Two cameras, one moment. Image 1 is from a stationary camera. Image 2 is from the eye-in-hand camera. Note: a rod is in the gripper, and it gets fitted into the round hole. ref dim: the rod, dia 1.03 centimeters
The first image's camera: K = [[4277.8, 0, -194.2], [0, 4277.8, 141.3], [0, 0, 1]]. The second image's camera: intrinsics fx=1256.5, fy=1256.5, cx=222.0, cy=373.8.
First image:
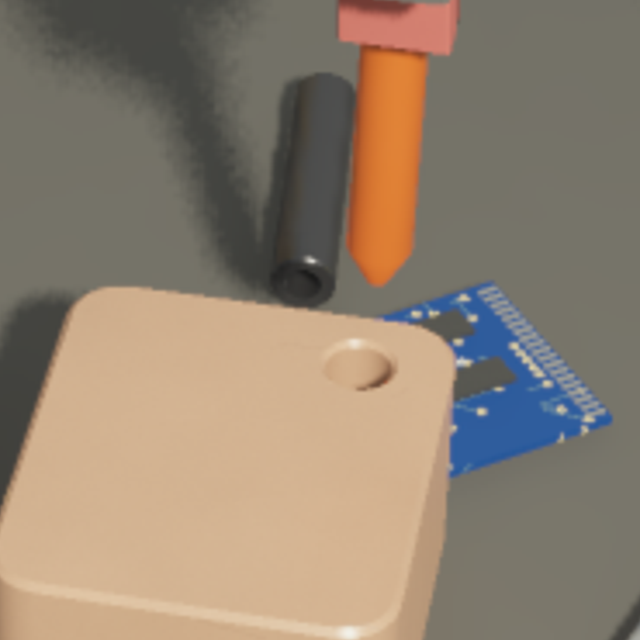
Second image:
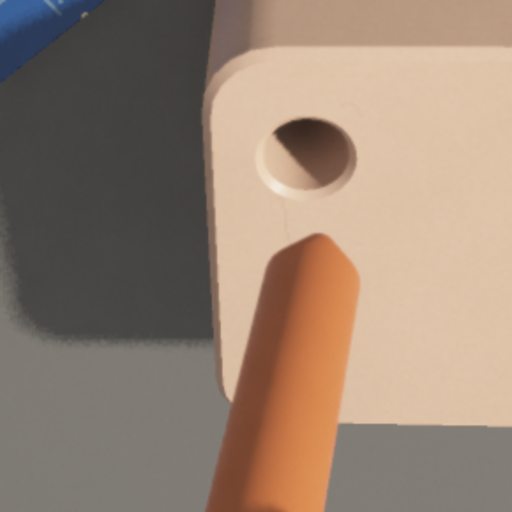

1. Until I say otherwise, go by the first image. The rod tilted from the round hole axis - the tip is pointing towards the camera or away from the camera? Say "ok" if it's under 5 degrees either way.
Towards
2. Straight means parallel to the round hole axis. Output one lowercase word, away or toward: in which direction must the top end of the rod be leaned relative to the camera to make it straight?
toward
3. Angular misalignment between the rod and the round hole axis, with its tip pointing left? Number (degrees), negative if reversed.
+1
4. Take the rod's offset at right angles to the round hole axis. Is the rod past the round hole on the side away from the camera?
No
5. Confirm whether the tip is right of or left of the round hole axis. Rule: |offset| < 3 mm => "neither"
neither
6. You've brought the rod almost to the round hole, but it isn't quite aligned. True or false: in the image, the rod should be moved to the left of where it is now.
True
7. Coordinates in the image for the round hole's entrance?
(359, 364)
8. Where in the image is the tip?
(376, 279)
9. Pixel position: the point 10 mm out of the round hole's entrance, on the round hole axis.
(361, 316)
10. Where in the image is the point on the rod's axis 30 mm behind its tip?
(389, 114)
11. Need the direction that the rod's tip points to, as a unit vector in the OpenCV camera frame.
[0.01, 0.86, 0.51]
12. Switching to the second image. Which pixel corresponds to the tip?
(319, 244)
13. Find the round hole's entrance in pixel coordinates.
(306, 159)
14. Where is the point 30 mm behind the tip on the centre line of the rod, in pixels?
(278, 444)
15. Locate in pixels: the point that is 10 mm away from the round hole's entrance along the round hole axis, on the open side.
(305, 209)
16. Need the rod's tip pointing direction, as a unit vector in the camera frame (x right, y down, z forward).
[0.18, -0.69, 0.70]
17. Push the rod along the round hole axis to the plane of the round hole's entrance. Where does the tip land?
(320, 143)
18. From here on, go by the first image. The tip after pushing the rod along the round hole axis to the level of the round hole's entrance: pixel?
(372, 373)
